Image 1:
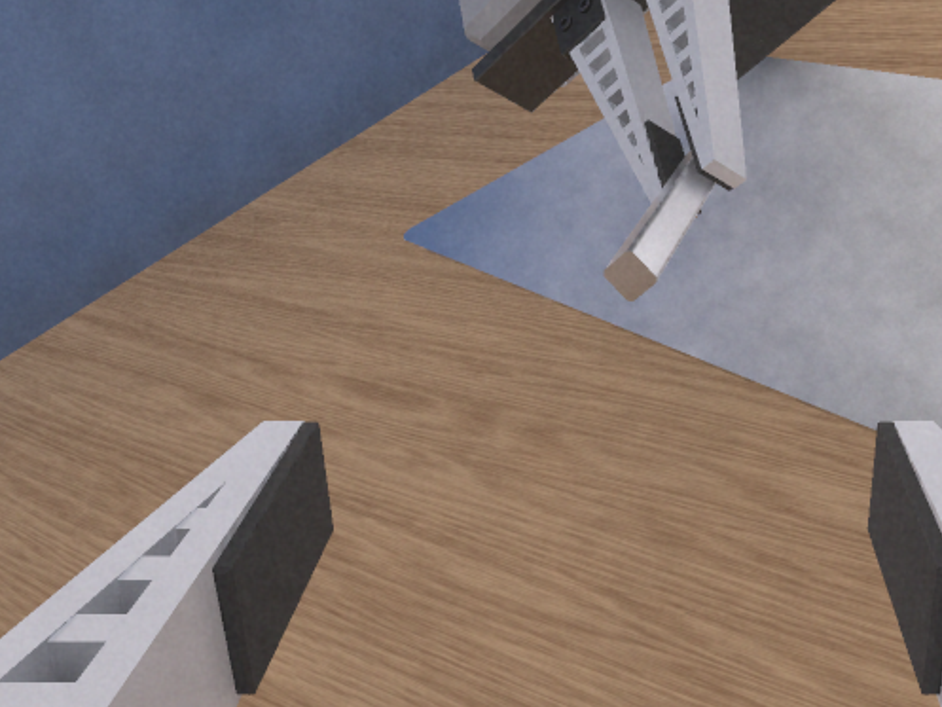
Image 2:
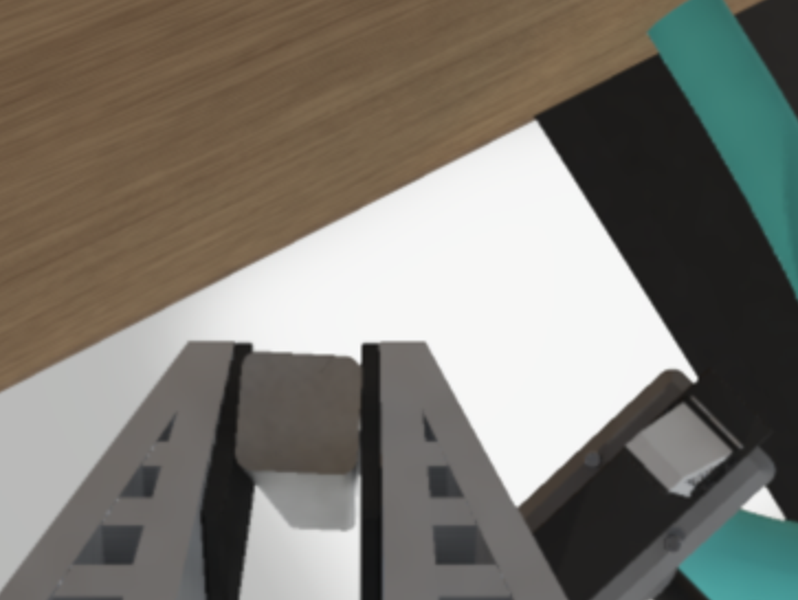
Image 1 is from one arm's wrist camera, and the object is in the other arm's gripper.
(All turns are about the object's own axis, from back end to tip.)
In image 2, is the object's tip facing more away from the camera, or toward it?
away
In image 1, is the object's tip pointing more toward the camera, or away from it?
toward
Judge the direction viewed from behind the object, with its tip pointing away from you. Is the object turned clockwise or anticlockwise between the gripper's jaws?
clockwise
